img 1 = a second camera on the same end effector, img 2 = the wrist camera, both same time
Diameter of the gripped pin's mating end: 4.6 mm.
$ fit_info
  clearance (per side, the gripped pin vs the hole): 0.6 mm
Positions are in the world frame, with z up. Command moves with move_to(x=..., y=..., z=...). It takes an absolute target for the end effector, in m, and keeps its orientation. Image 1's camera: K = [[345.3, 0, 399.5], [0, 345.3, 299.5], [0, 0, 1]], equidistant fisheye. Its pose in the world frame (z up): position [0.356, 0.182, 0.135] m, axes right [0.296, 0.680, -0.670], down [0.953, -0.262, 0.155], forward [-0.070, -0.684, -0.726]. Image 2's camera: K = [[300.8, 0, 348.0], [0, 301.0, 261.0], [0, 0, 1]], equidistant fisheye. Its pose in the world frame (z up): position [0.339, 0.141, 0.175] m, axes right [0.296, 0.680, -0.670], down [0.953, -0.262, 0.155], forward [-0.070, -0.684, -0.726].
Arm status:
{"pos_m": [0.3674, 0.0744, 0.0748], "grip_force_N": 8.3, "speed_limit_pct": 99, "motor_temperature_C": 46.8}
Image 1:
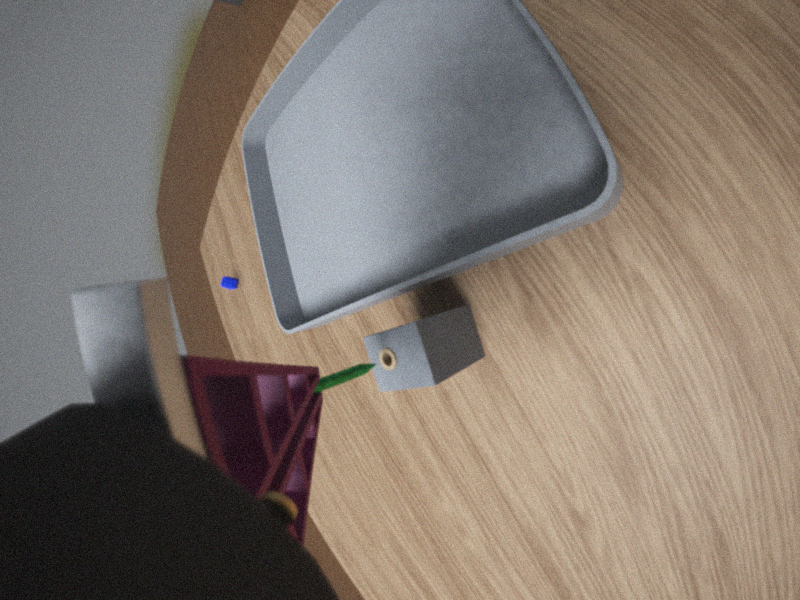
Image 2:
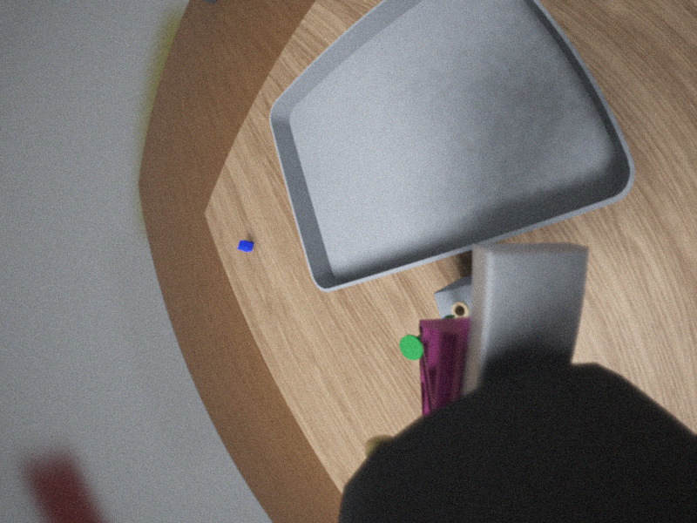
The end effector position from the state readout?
[0.3674, 0.0744, 0.0748]
